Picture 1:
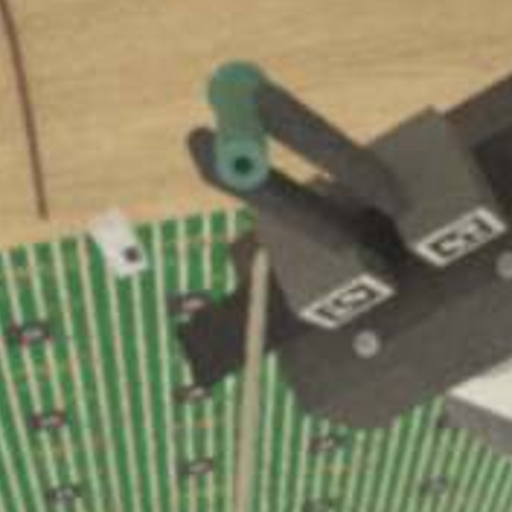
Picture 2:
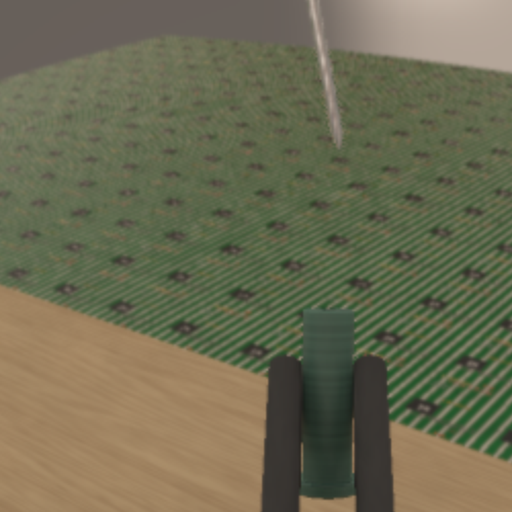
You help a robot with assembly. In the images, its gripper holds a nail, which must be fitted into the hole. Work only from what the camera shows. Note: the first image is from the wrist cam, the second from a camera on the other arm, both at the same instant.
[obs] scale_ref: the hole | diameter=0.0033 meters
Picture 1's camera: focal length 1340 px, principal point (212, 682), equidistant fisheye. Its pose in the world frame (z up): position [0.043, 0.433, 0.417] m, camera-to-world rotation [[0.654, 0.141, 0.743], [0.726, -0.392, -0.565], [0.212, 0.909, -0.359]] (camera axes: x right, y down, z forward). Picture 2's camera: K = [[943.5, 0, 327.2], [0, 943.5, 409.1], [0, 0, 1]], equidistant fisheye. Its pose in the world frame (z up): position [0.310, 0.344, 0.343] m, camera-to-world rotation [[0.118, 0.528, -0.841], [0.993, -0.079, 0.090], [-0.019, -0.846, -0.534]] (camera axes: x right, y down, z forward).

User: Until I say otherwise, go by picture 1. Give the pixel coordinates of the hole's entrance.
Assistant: (243, 165)
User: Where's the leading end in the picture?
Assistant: (262, 249)
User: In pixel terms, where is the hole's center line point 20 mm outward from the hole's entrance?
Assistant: (246, 230)
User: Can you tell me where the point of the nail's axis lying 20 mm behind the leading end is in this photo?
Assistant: (254, 354)
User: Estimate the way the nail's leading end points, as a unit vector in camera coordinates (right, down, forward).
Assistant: [0.07, -0.88, 0.48]
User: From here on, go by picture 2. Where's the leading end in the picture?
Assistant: (339, 150)
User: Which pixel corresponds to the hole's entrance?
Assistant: (328, 309)
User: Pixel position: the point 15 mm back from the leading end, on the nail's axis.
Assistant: (323, 56)
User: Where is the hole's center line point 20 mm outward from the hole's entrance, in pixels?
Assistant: (330, 182)
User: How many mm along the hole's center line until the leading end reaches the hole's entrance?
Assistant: 24.9 mm
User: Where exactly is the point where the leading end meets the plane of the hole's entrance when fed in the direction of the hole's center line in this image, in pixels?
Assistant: (338, 309)
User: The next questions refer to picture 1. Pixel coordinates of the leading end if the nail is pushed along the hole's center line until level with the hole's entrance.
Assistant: (256, 166)
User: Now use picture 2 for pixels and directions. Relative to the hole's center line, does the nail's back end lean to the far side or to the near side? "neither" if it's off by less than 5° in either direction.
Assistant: Near side
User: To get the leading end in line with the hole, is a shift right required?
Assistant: No
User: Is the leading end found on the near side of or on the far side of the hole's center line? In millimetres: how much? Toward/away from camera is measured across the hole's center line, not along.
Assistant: 1.3 mm to the near side
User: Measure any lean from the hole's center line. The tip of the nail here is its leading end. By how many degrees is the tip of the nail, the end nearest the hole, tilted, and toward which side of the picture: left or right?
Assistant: 11° to the right
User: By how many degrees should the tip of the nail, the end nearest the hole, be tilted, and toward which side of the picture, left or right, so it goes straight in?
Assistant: 11° to the left
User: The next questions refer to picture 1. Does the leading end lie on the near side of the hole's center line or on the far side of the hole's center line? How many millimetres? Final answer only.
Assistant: 0.3 mm to the far side
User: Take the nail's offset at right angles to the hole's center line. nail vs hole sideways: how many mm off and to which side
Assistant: 2.0 mm, right
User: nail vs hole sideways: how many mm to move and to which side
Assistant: 2.0 mm, left
